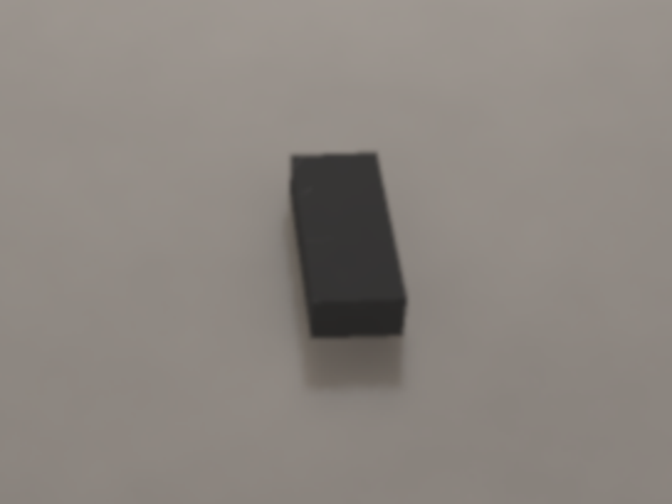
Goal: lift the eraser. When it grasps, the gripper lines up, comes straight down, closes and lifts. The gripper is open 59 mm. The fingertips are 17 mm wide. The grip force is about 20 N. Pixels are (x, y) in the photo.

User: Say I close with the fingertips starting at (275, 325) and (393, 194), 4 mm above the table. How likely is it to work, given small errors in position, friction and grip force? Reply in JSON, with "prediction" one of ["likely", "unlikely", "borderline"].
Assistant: {"prediction": "unlikely"}
